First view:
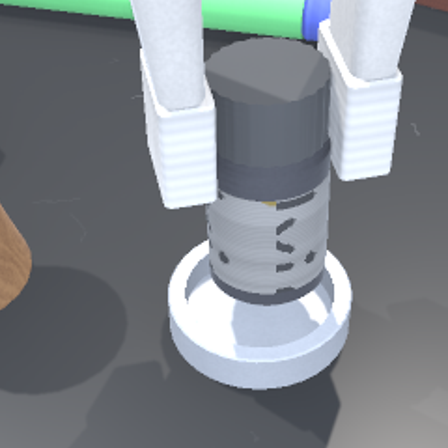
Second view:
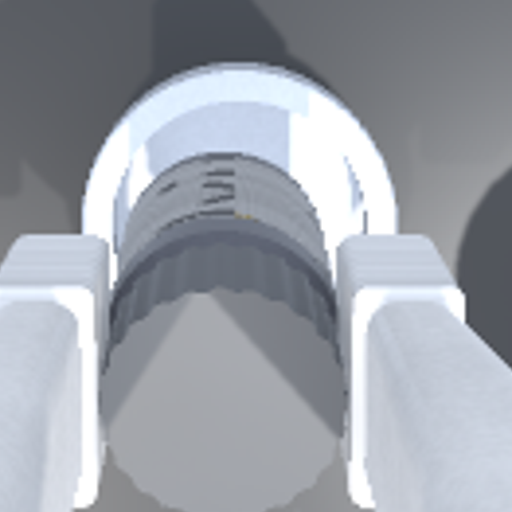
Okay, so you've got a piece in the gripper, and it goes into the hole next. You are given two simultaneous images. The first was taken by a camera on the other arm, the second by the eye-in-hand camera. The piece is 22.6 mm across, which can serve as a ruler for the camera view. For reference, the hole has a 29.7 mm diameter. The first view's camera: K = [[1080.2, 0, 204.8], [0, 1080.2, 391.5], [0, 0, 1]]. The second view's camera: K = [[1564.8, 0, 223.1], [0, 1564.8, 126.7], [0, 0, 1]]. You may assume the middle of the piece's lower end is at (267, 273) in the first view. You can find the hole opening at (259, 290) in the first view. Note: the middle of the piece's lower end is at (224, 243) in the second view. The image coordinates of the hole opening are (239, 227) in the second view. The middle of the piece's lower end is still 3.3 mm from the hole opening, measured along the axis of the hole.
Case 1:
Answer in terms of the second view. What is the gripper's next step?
Tilt the piece's tail end 5 degrees toward the top of the picture, pivoting on its leading end. Then push it straight in.
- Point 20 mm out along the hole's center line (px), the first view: (260, 215)
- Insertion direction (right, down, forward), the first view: [0.03, 0.62, 0.79]
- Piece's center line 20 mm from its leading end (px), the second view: (223, 305)
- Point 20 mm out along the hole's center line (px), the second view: (241, 270)
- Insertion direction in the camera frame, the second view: [0.00, -0.16, 0.99]
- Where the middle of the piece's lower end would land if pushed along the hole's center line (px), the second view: (224, 236)
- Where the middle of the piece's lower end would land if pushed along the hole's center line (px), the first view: (267, 285)
